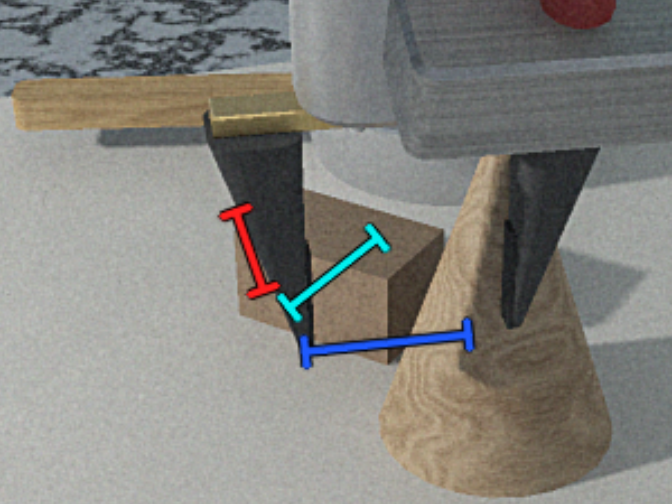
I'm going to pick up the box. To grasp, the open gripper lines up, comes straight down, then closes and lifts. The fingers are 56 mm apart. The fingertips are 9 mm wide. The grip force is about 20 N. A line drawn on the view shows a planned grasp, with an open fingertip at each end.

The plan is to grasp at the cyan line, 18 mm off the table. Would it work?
Yes.
